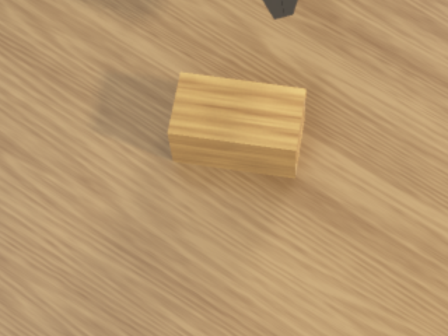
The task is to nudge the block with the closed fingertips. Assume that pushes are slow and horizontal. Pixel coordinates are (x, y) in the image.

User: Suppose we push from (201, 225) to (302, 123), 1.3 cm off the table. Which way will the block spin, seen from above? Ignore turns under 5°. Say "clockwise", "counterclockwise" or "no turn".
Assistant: counterclockwise
